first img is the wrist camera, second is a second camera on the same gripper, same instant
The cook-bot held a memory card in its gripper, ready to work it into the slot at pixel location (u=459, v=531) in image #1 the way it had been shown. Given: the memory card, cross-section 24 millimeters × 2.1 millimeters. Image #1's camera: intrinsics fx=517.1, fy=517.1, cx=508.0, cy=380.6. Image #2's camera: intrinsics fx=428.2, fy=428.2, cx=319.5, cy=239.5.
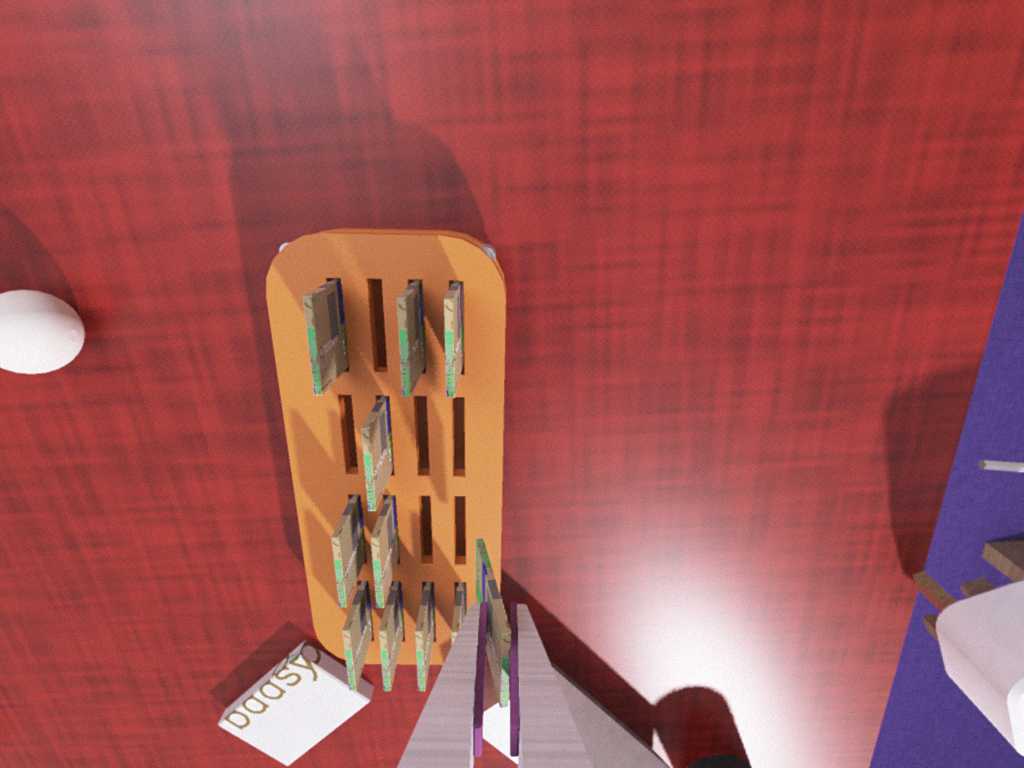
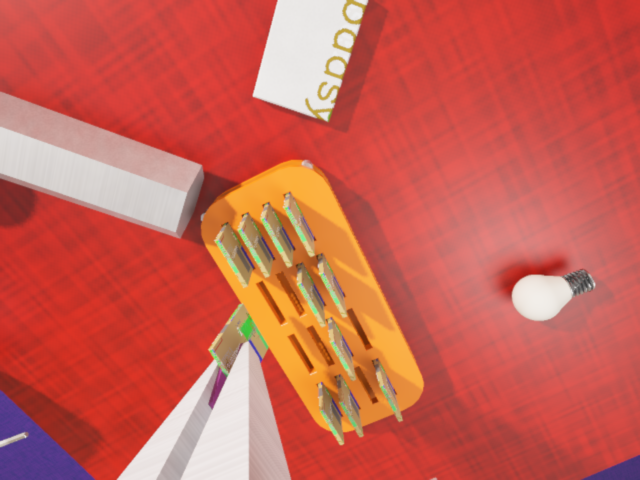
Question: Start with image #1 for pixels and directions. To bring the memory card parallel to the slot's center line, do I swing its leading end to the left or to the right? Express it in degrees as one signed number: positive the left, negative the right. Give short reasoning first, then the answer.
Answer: Leading end at [479, 571]
30 mm back along its center line: [503, 664]
If it were straight, that would be at [472, 663]
The difference has a component of 30.9 px to the right
At about 4.37 px/mm, that's 30.9 / 4.37 = 7.1 mm
Its rear end leans asin(7.1 / 30) = 14° that way, so its leading end points to the left
Final answer: -14

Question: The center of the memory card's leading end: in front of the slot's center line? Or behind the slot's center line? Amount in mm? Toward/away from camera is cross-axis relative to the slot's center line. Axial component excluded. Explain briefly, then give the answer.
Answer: Image #1: leading end at [479, 571], slot at [459, 531]
Image #2: leading end at [254, 325], slot at [272, 303]
Let g be the gap along the axis, d the offset away from image #1's camera, and s the offset to the right in image #1
s ≈ 6.9 mm
In image #1 it looks 10.1 mm out along the axis: 0.6 g + 0.8 d - 0.03 s = 10.1
In image #2 it looks 10.6 mm out along the axis: 0.48 g - 0.75 d + 0.45 s = 10.6
Solving: g = 16.5 mm, d = 0.5 mm
Final answer: Behind, 0.5 mm

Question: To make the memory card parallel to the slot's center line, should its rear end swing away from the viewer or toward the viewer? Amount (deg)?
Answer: Toward, 1°

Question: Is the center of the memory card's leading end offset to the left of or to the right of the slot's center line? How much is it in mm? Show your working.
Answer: Leading end at [479, 571], slot at [459, 531]
Gap along the axis ≈ 16.4 mm
Pushed straight in, it lands at [481, 535]
Its miss has a component of 22.3 px to the right
Scale that way ≈ 3.22 px/mm
Offset = 22.3 / 3.22 = 6.9 mm
Final answer: Right, 6.9 mm
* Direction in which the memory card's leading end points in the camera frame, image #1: [-0.24, -0.38, 0.89]
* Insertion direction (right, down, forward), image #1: [0.00, -0.35, 0.94]
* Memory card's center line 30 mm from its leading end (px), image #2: [228, 370]
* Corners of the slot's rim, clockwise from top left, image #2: [255, 283], [262, 280], [287, 322], [281, 325]
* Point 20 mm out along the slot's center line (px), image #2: [268, 325]
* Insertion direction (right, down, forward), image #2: [-0.03, -0.34, 0.94]
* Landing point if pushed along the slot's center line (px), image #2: [258, 307]
